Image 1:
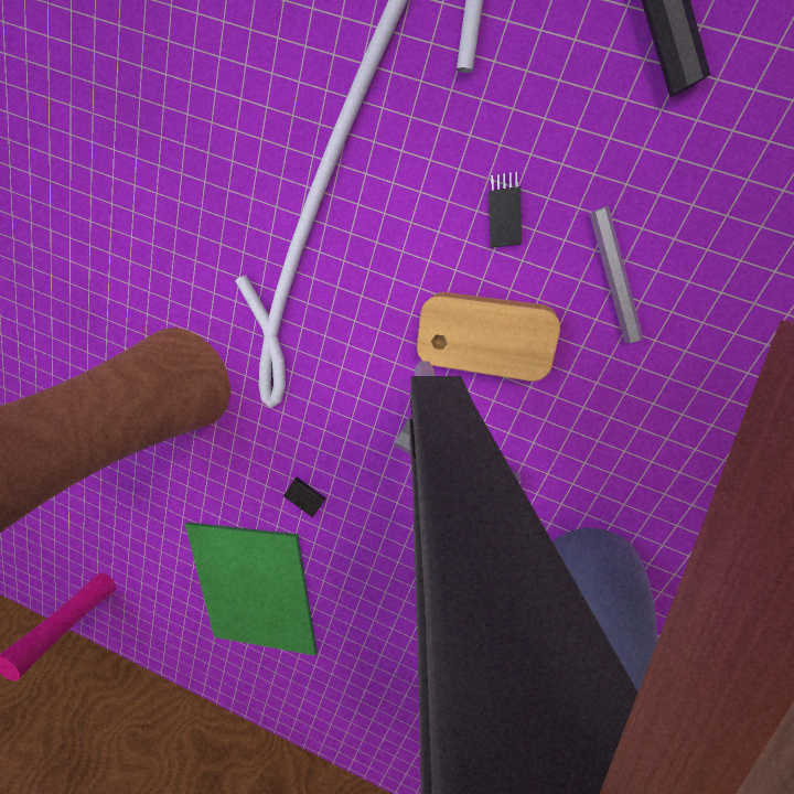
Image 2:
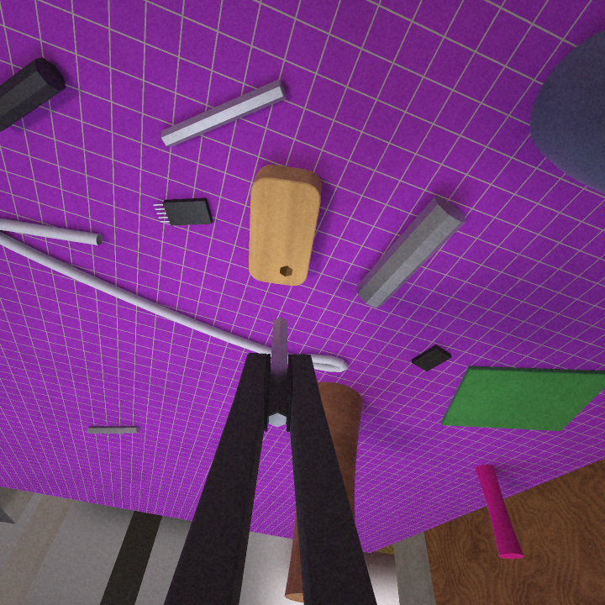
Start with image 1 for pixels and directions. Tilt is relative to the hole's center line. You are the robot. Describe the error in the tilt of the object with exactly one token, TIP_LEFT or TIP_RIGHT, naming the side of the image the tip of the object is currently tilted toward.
TIP_LEFT

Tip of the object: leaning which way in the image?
Left

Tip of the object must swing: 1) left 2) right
2

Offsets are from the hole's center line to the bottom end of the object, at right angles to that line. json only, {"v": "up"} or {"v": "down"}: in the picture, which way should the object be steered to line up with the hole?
{"v": "up"}

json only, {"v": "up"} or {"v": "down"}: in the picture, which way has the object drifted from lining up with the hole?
{"v": "down"}
